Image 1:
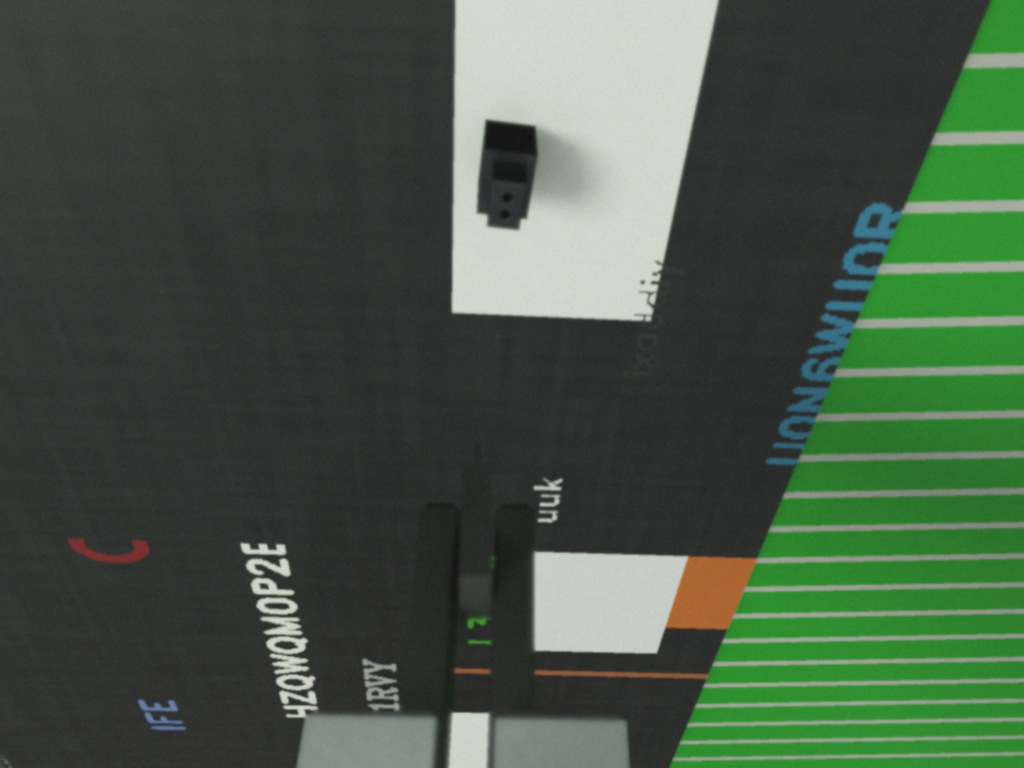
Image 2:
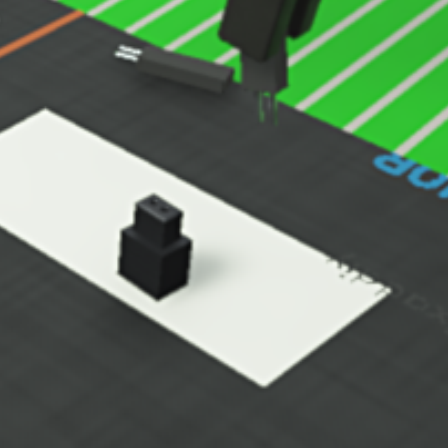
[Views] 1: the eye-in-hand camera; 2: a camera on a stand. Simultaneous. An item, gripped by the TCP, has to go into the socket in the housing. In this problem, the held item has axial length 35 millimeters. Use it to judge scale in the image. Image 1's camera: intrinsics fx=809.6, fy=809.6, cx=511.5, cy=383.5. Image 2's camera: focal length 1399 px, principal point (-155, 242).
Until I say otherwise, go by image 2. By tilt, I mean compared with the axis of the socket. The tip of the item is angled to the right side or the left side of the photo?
It is angled to the right side.

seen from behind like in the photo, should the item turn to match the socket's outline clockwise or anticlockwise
clockwise

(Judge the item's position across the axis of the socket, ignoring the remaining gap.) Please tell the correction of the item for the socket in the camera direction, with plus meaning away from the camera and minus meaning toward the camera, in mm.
+19.1 mm

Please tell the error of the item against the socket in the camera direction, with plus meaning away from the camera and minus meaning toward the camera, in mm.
-19.1 mm

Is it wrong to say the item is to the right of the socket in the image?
No

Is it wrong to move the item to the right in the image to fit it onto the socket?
Yes

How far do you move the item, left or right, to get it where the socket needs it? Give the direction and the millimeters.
20.4 mm left

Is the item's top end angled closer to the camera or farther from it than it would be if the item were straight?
It's angled farther from the camera.

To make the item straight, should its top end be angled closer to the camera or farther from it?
It should be angled closer to the camera.
